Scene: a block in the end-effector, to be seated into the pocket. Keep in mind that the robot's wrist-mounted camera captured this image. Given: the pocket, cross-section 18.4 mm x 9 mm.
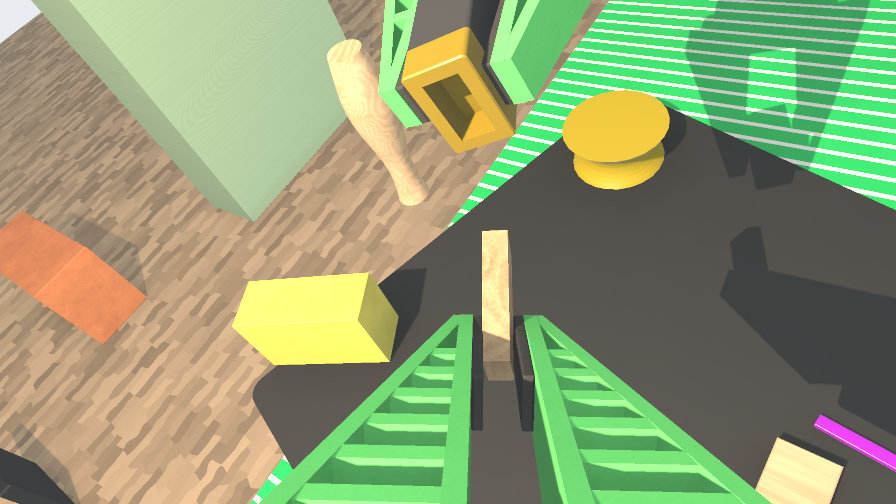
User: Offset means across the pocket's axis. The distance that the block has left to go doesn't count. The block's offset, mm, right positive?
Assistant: 12.0 mm

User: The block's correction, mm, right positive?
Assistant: -12.0 mm

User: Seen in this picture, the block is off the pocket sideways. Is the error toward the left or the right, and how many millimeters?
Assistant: Toward the right, 12.0 mm

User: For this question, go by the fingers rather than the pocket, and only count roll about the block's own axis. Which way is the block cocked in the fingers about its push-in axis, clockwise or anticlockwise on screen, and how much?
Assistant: anticlockwise, 7°

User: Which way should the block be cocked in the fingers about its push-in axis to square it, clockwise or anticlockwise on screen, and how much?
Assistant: clockwise, 7°

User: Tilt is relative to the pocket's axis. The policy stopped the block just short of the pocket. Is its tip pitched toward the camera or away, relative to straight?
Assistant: Its tip is pitched toward the camera.

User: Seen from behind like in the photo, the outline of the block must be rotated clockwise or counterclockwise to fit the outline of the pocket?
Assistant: counterclockwise

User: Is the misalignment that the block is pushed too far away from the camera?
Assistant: Yes

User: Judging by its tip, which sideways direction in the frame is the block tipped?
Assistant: Left
